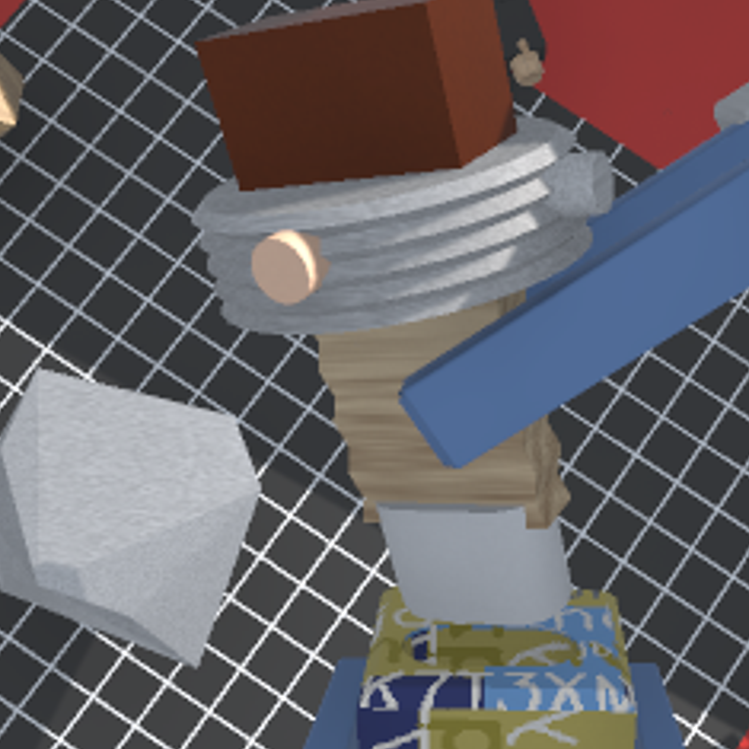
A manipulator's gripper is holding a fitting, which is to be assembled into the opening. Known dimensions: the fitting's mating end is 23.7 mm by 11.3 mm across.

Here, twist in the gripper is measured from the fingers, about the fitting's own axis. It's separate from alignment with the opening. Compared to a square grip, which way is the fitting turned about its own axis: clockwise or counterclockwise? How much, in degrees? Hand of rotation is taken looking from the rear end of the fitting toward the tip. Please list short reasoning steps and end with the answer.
Across its tip, its midline runs from (415, 595) to (565, 604)
Square in the fingers, that would run from (405, 618) to (570, 581)
So it's rolled about 29° clockwise
Answer: clockwise, 29 degrees
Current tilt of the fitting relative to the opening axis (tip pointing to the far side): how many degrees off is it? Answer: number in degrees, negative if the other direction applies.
+6
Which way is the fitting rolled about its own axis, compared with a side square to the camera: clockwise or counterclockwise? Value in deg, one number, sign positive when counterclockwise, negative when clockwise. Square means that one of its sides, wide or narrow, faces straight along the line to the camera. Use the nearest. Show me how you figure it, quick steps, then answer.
Across its tip, its midline runs from (415, 595) to (565, 604)
Square to the camera, that would run from (405, 620) to (570, 579)
So it's rolled about 32° clockwise
Answer: -32
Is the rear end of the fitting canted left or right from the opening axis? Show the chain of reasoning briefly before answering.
Tip at (488, 599)
50 mm back along its center line: (394, 225)
If it were straight, that would be at (494, 208)
The difference has a component of 97.7 px left
At about 8.83 px/mm, that's 97.7 / 8.83 = 11.1 mm
Its rear end leans asin(11.1 / 50) = 13° that way, so its tip points right
Answer: left
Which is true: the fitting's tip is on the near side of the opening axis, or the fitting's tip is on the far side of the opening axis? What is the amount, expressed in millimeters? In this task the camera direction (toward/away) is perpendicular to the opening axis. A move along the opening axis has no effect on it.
near side, 4.9 mm
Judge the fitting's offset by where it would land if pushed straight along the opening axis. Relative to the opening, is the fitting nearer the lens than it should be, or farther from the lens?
Nearer
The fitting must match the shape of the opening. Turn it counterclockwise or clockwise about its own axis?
counterclockwise
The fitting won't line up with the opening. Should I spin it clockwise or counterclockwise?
Spin it 25° counterclockwise.
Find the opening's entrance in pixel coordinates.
(490, 645)
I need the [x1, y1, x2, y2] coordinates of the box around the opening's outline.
[402, 624, 577, 666]
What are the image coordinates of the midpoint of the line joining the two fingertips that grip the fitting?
(421, 404)
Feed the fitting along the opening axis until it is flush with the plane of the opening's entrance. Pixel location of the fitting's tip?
(487, 662)
